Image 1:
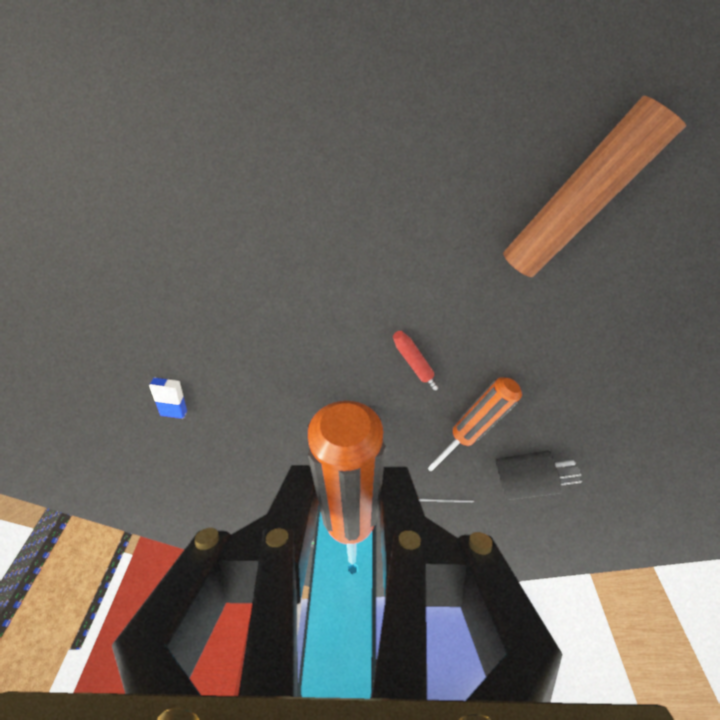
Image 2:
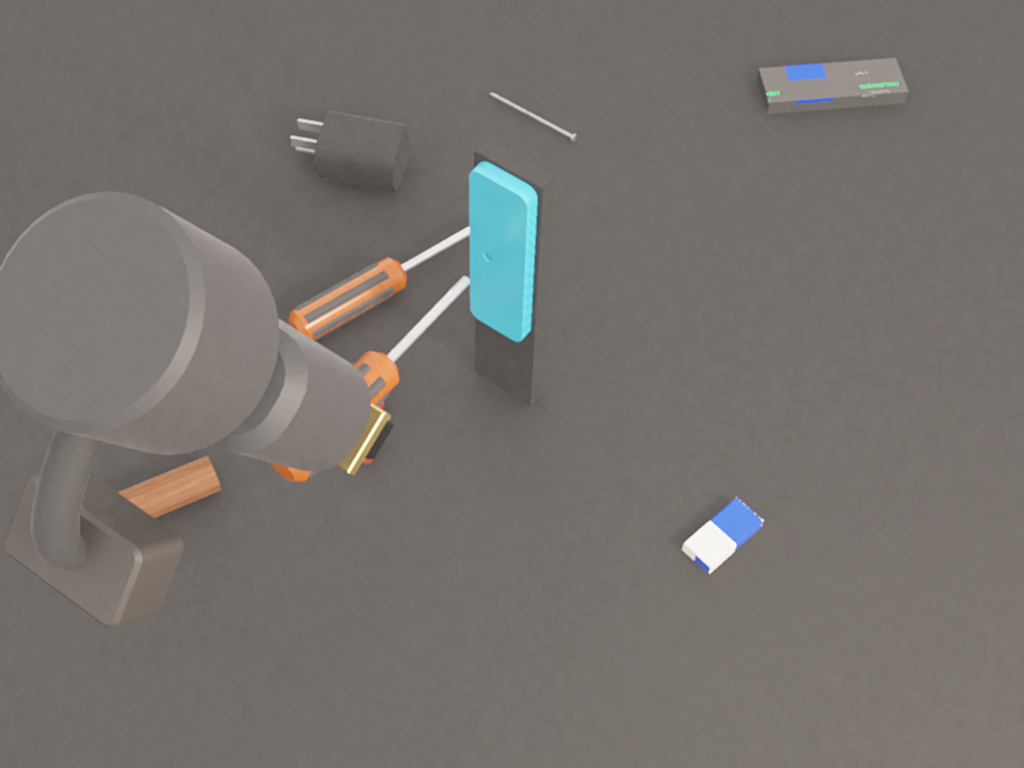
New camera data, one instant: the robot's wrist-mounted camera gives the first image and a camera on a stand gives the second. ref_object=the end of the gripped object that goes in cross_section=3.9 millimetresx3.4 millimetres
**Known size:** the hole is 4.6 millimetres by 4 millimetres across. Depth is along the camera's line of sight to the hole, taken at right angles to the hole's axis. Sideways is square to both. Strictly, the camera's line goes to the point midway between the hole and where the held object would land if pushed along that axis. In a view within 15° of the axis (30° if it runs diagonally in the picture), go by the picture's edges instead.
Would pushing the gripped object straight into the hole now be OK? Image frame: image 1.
Yes. It's lined up and straight, so guide it straight in.
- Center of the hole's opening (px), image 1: [352, 568]
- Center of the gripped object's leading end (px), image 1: [352, 559]
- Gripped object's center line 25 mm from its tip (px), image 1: [351, 543]
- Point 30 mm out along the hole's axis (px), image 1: [352, 550]
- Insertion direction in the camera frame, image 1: [0.00, 0.69, 0.72]
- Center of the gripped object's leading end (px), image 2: [467, 279]
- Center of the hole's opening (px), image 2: [487, 257]
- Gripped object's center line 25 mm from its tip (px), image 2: [430, 317]
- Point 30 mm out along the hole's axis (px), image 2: [444, 302]
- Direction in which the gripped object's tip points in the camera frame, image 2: [0.58, -0.66, 0.47]
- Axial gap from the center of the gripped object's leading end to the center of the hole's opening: 14.6 mm
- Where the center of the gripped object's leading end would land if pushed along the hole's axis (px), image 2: [487, 257]
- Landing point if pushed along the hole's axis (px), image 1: [352, 568]
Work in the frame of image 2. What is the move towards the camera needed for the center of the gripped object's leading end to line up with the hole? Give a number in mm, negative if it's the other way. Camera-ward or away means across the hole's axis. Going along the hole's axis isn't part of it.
+0.3
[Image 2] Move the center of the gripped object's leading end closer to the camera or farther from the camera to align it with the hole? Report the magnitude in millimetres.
0.3 mm closer
